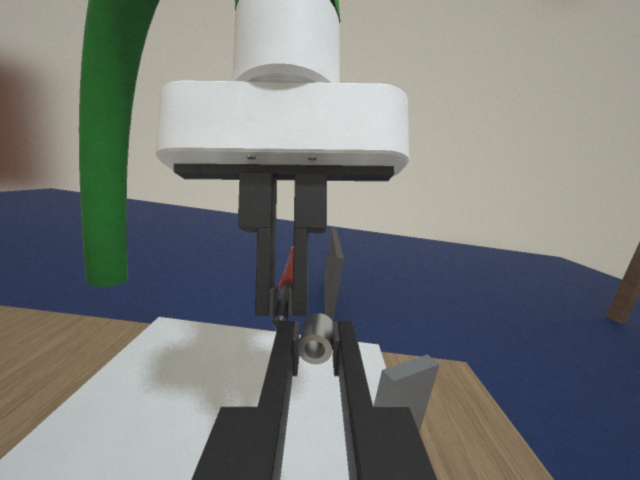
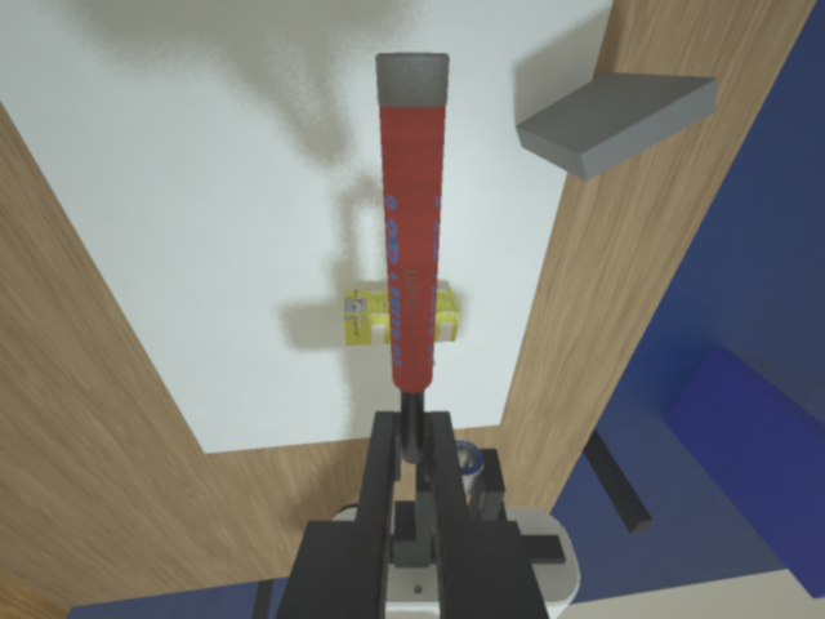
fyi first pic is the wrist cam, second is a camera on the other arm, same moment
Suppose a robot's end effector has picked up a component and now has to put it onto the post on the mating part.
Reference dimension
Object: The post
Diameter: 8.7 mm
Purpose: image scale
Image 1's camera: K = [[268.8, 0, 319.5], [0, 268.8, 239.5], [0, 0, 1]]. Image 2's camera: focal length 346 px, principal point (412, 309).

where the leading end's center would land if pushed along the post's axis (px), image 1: (319, 325)
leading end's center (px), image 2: (464, 456)
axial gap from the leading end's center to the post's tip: 1.1 mm
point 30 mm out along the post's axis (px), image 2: (412, 492)
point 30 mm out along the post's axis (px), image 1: (269, 363)
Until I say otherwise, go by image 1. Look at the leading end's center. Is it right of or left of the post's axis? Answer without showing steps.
right
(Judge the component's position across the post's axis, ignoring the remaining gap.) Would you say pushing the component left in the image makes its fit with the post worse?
No
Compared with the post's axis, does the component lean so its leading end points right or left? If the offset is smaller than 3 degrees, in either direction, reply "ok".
right
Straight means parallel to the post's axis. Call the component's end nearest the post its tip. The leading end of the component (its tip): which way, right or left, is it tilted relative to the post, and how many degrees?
Right, 7°
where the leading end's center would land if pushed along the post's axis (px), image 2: (464, 455)
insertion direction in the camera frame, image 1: [-0.01, -0.26, 0.97]
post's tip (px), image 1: (279, 324)
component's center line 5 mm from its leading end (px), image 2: (461, 463)
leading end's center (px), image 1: (319, 326)
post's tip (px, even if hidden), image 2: (412, 456)
